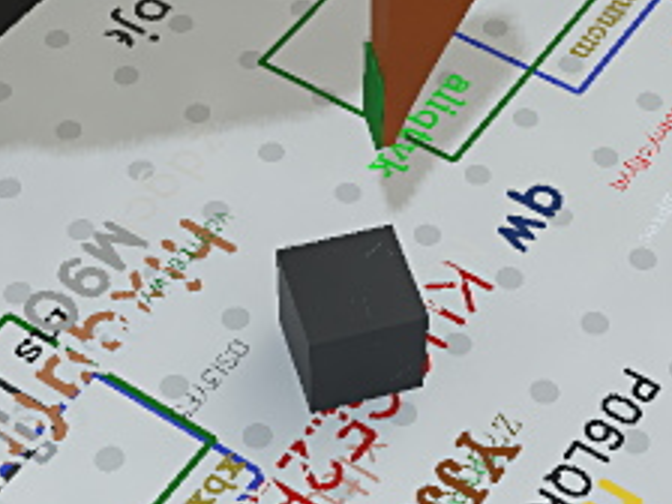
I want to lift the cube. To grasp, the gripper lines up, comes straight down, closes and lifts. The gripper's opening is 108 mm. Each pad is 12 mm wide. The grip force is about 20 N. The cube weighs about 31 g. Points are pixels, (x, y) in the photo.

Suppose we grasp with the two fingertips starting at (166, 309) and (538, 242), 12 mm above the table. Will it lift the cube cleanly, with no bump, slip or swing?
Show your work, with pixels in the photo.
Way in: clear.
The fingers overlap it by 21 mm from their tips.
Width at the pads: 32 mm
Once gripped, the pads press on it head-on.
Weight: about 31 g
Center of mass: (350, 319), 16 mm horizontally from the middle of where it's gripped
The pads can hold that.
Answer: Yes.
